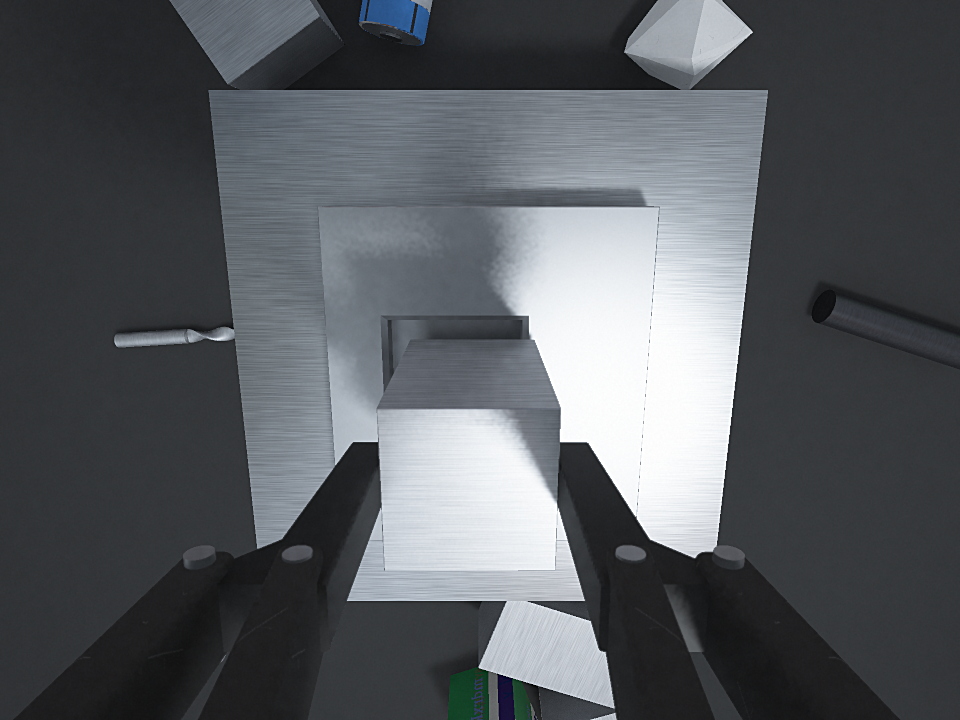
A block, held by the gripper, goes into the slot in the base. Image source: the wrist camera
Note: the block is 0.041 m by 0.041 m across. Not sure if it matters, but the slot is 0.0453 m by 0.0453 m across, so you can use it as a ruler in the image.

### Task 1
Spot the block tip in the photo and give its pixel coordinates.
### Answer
(472, 398)

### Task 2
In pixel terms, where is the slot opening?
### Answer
(455, 386)

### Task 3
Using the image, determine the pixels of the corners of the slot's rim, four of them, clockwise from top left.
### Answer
(386, 321), (523, 321), (520, 448), (391, 448)

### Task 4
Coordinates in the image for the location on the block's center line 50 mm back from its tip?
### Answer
(470, 459)

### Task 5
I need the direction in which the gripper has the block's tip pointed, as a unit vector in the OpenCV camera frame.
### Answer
[0.00, -0.26, 0.97]

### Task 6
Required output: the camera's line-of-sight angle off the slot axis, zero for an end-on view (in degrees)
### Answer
18°

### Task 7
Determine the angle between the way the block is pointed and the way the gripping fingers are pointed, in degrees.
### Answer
3°

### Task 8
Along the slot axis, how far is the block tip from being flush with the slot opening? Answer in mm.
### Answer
2.2 mm

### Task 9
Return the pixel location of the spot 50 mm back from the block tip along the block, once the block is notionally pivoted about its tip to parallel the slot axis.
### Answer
(470, 459)

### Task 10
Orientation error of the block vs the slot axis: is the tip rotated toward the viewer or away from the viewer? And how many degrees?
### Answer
0°

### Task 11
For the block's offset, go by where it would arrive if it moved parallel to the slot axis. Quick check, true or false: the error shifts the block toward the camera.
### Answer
False

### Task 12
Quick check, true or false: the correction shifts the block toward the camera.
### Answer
True
